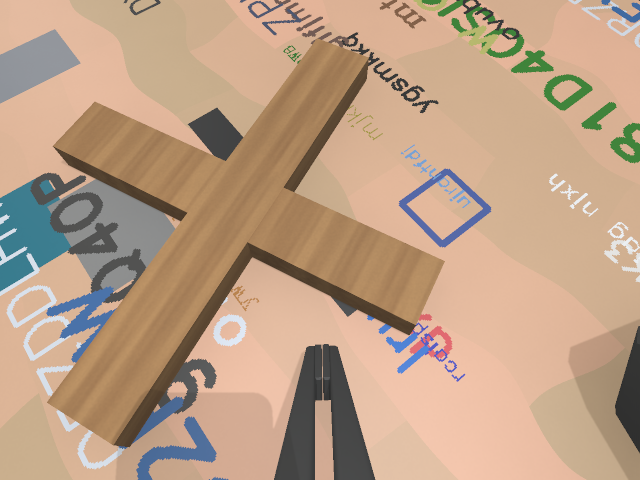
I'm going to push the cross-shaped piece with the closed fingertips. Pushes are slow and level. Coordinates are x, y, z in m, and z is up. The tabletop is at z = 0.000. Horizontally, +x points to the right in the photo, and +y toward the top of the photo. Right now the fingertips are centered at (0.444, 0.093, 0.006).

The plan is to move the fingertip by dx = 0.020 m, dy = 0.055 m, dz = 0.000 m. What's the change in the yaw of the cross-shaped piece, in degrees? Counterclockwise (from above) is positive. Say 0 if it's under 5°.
27
